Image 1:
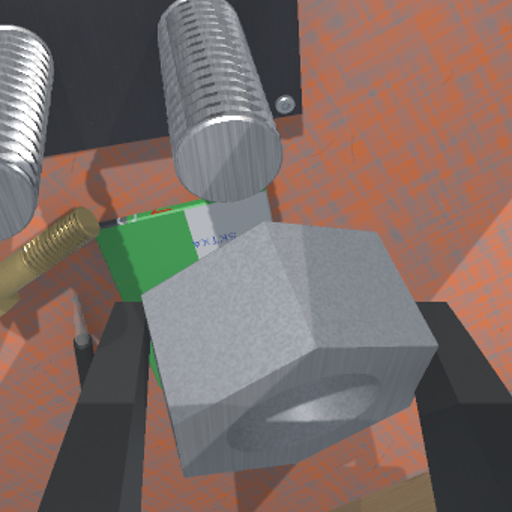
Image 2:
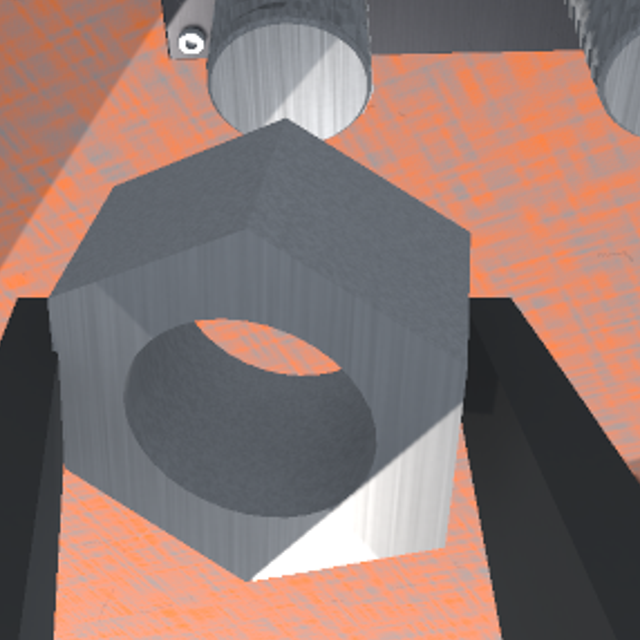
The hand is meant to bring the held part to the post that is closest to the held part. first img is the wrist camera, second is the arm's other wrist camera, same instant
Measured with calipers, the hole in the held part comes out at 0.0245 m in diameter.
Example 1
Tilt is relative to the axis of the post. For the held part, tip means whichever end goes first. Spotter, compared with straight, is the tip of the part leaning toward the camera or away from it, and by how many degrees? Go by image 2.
Away from the camera, 11°
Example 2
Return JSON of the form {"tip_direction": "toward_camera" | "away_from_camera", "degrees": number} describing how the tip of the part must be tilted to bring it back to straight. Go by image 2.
{"tip_direction": "toward_camera", "degrees": 11}
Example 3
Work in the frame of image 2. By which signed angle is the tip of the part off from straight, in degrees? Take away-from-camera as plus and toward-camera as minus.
+11°
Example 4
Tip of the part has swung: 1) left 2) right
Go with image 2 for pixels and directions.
2
